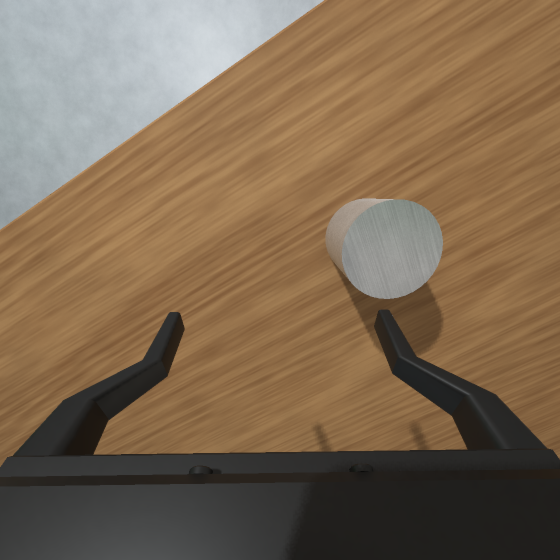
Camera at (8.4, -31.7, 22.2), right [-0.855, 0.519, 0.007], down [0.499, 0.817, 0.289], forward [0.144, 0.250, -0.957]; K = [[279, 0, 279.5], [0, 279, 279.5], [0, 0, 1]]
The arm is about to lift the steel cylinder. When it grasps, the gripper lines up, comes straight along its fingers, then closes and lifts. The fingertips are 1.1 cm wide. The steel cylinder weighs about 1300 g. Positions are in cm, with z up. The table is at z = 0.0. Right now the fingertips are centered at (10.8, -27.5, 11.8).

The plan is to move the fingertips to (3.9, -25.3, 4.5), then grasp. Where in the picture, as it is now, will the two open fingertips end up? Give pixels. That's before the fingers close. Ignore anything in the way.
(327, 248) and (450, 247)

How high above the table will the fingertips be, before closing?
4.5 cm

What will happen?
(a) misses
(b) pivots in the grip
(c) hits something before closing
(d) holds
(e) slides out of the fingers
d
